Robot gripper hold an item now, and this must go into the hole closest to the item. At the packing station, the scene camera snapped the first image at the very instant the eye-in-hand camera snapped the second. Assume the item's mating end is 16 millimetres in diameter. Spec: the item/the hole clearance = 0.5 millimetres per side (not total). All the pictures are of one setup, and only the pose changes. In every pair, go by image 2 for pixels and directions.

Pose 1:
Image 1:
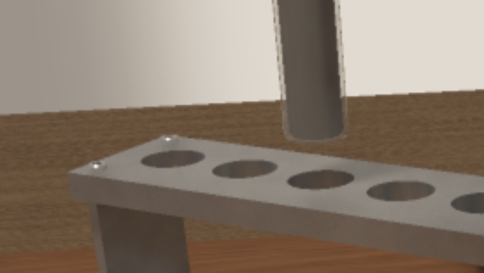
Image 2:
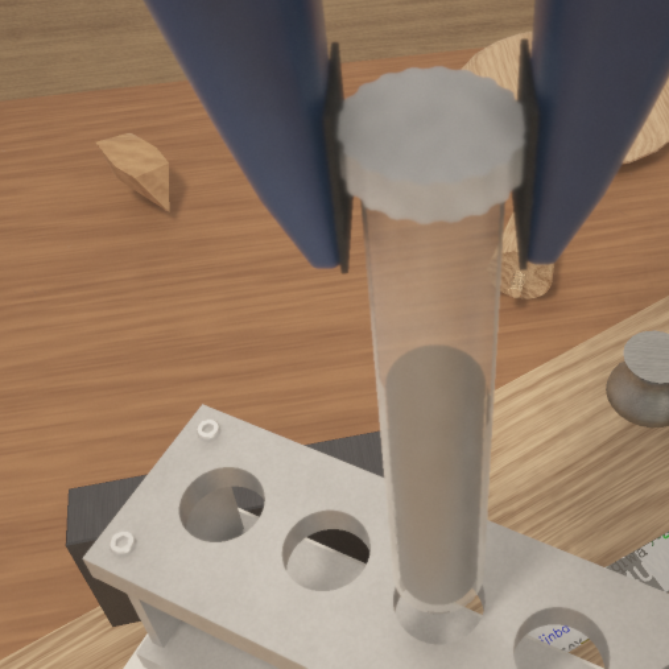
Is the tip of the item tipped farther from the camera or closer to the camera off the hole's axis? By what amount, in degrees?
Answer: 0°
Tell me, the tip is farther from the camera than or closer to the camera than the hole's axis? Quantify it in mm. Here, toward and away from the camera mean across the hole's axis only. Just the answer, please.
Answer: Closer, 0.5 mm
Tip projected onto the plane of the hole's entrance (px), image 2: [439, 601]

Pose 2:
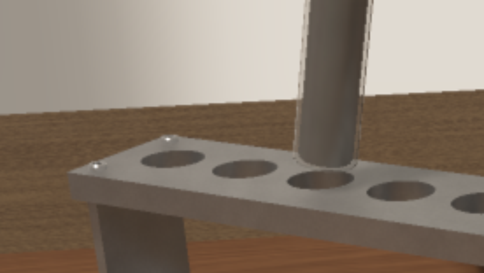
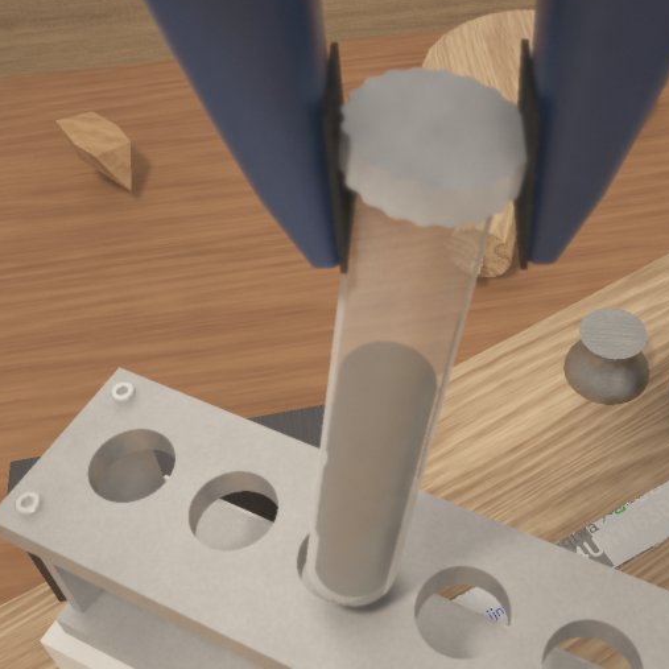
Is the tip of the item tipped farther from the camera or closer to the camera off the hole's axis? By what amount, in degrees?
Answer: Farther, 2°
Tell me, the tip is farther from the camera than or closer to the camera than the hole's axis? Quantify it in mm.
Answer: Closer, 4.4 mm
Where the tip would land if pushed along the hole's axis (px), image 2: [354, 579]

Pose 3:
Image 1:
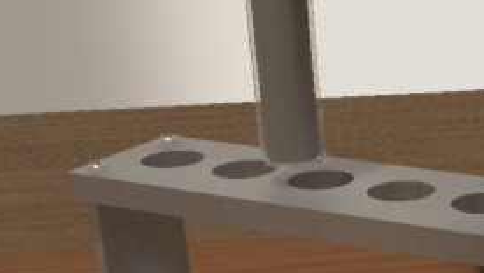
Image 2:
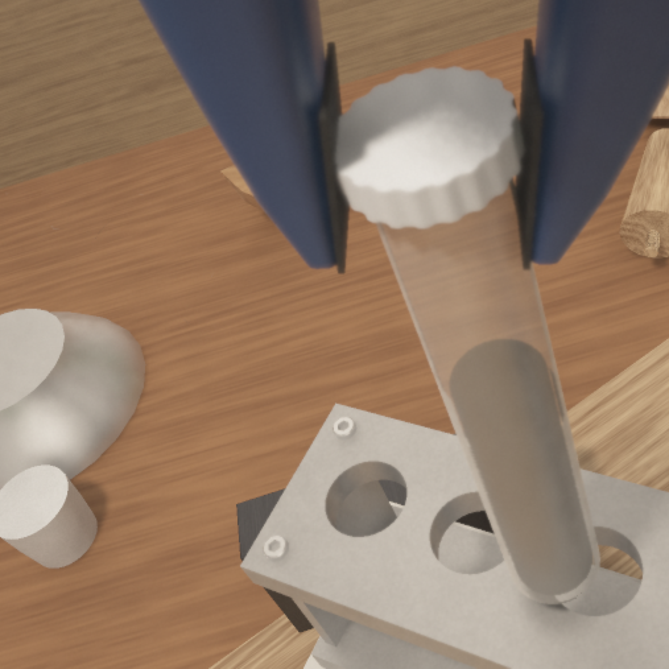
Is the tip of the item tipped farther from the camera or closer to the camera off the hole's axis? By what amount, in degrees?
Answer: 0°
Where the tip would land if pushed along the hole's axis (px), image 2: [558, 576]

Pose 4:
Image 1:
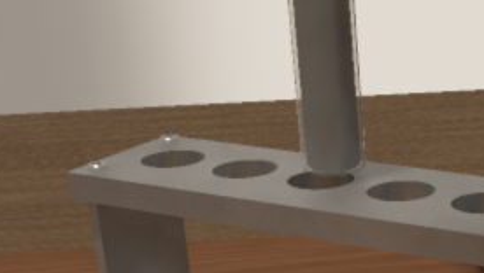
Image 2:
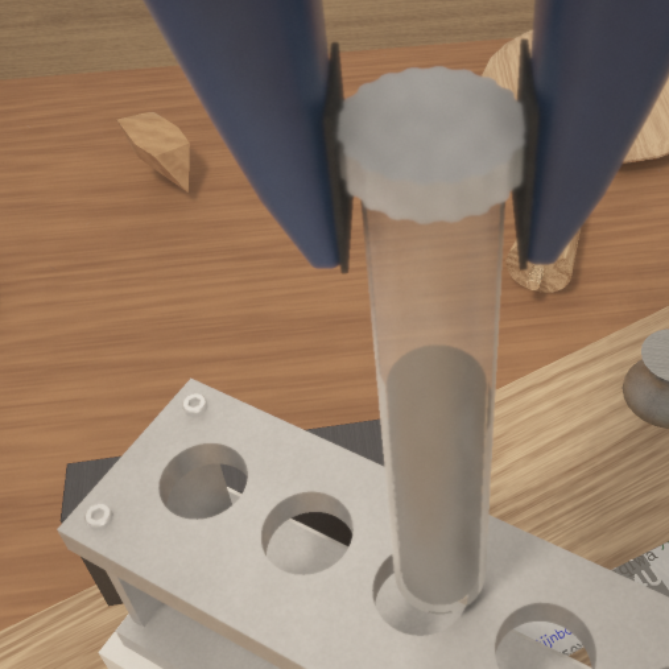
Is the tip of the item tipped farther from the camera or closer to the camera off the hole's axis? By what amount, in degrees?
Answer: 0°
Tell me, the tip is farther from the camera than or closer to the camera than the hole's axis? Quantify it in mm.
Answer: Farther, 1.6 mm
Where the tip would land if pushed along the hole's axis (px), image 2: [440, 579]

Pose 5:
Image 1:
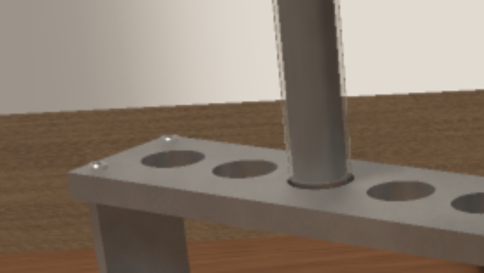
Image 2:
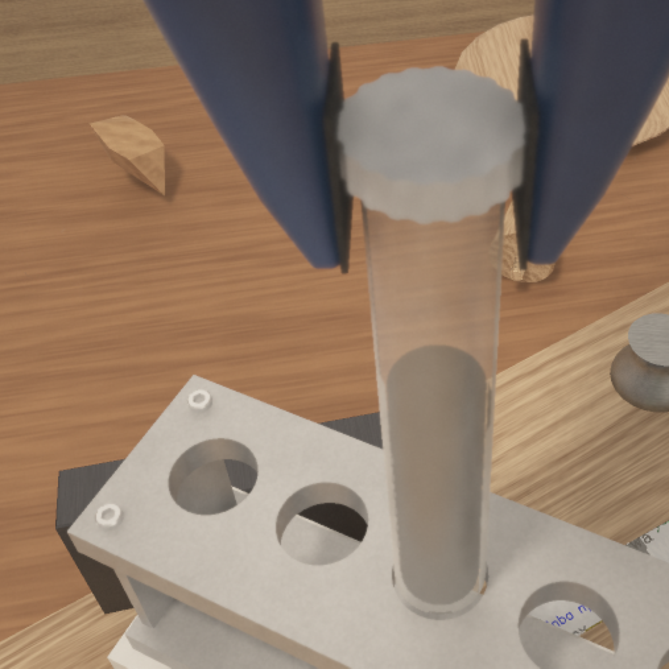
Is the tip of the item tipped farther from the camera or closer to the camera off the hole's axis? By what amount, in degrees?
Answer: 0°
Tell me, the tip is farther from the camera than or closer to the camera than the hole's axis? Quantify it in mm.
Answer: 0.0 mm
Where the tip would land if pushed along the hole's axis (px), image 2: [440, 573]

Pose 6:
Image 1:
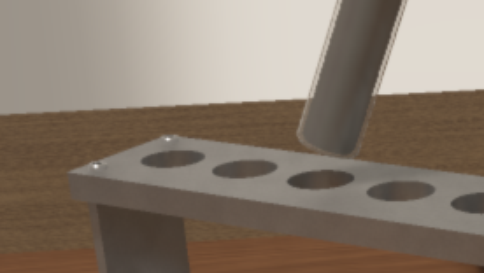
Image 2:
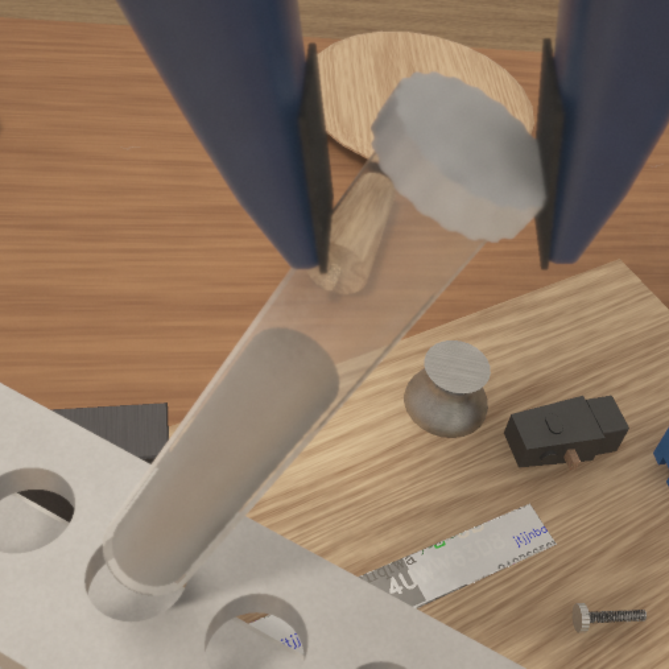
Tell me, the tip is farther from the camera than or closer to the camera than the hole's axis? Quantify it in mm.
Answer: Closer, 0.7 mm
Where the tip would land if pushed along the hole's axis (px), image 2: [150, 575]
